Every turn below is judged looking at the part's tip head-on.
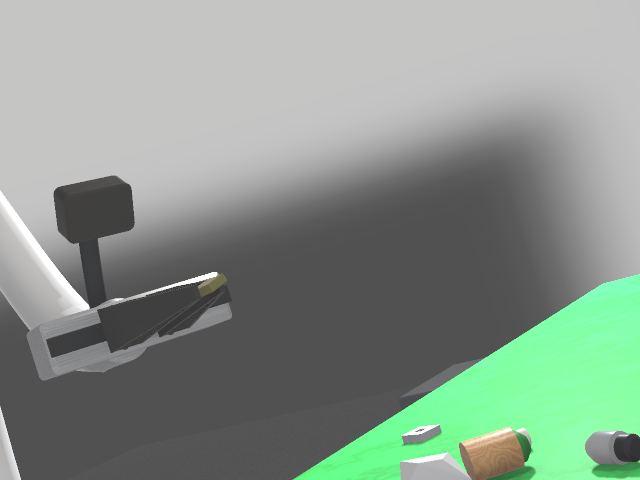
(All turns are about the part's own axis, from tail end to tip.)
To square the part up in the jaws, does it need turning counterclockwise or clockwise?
clockwise
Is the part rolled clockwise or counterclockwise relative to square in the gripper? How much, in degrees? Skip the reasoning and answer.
counterclockwise, 18.6°
